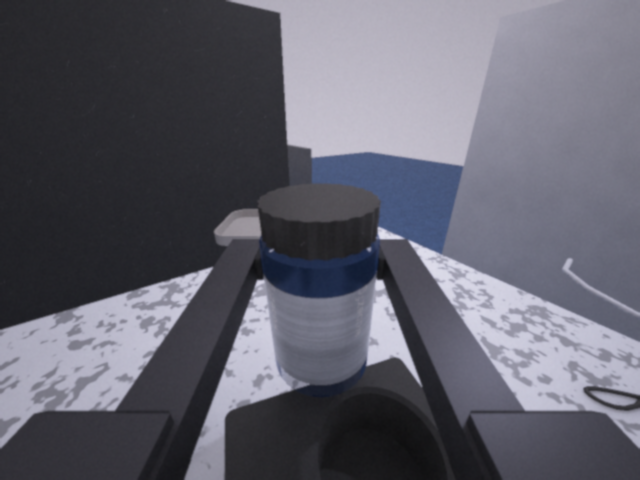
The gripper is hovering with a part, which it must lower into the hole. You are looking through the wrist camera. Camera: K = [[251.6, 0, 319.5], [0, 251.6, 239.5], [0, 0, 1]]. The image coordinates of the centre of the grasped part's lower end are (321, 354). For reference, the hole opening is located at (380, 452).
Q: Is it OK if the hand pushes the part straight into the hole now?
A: No. Shift the part 28.2 mm right and 28.9 mm to the near side. Then slide it straight in.
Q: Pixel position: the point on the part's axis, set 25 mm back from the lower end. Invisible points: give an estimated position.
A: (320, 314)
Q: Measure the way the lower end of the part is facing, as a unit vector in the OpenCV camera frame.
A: [0.01, 0.89, 0.45]
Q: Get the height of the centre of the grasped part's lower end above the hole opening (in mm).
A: 13.3
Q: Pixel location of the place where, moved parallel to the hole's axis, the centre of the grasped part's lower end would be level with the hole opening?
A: (321, 372)
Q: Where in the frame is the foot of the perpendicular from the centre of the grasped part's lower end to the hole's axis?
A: (384, 432)
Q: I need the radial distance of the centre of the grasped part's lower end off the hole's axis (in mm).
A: 40.4
